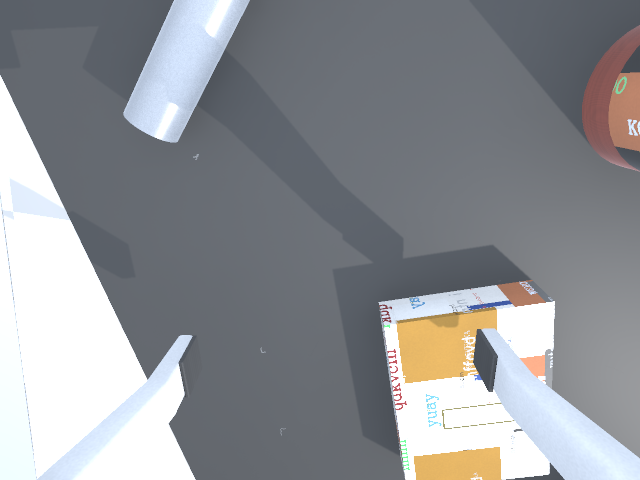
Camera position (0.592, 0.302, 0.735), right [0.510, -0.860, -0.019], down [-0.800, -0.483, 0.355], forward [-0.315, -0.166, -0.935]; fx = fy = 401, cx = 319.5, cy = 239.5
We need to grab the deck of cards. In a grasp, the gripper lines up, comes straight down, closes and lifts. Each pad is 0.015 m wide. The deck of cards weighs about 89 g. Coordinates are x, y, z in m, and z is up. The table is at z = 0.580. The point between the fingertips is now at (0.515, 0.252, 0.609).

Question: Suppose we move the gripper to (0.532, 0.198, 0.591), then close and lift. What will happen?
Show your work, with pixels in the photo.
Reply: Open fingertips: (344, 352) and (588, 347)
Their height above the table: 0.011 m
Way in: clear.
The fingers overlap it by 0.008 m from their tips.
Width at the pads: 0.067 m
Once gripped, the pads press on it about 5° from head-on.
Weight: about 89 g
Center of mass: (466, 390), 0.023 m horizontally from the middle of where it's gripped
The pads can hold that.
Answer: It's held firmly, and lifts cleanly.

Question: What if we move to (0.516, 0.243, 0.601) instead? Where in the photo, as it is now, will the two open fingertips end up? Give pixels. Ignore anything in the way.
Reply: (228, 347) and (489, 342)

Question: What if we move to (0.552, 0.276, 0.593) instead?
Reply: (195, 228) and (472, 220)
